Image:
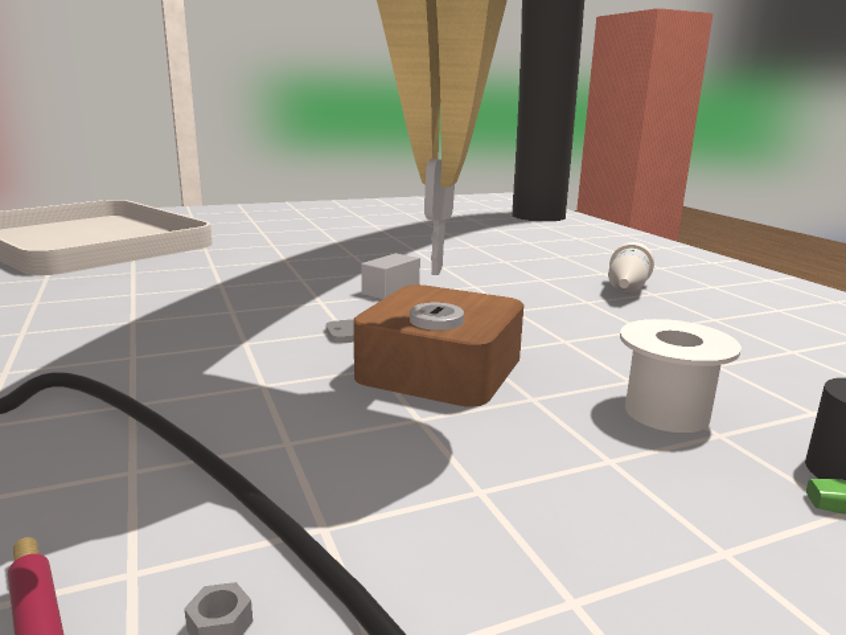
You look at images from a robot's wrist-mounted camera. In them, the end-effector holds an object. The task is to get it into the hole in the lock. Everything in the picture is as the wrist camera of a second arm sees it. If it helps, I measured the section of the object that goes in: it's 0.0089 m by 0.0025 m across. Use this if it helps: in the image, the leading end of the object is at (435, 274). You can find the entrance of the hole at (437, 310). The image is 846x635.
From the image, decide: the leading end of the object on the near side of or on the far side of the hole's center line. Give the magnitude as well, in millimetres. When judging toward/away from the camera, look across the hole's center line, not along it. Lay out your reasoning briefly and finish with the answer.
Tip at (435, 274), hole at (437, 310)
Gap along the axis ≈ 15.5 mm
Pushed straight in, it lands at (434, 310)
Its miss has a component of 0.1 px to the far side
Scale that way ≈ 0.77 px/mm
Offset = 0.1 / 0.77 = 0.1 mm
Answer: 0.1 mm to the far side
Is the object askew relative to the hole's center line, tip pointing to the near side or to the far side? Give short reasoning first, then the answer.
If it were straight, the object would be seen about 74° from end-on
It's seen about 82° from end-on
Its top leans 82 - 74 = 8° to the far side, so its tip points to the near side
Answer: near side
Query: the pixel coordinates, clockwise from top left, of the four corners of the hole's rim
(429, 313), (437, 306), (444, 307), (436, 314)
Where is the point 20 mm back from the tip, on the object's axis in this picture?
(438, 225)
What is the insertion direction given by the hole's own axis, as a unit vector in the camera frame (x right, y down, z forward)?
[-0.02, 0.94, 0.34]
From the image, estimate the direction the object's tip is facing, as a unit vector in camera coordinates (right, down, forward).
[-0.06, 0.98, 0.20]
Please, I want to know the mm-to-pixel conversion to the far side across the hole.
0.8
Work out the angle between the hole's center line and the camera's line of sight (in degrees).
71
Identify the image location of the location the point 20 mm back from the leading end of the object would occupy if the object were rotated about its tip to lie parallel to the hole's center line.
(436, 226)
